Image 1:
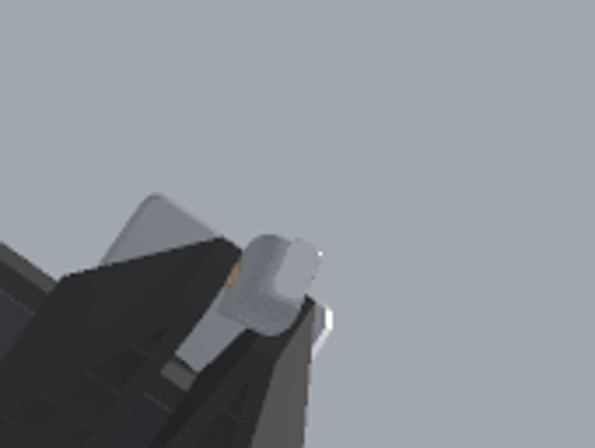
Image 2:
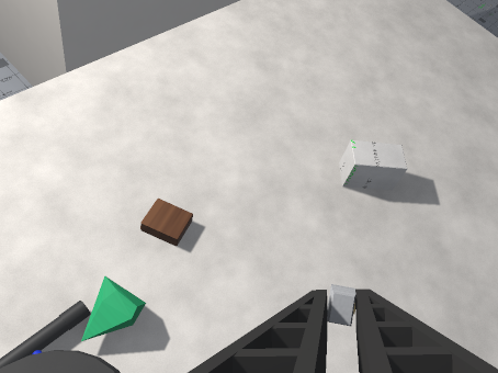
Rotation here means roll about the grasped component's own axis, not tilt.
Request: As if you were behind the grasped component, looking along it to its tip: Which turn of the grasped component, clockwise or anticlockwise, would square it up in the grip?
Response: anticlockwise
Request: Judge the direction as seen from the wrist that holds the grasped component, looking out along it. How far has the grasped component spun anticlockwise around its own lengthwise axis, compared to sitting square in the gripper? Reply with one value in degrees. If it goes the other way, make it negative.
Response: -11
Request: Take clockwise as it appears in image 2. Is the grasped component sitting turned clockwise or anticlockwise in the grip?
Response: clockwise
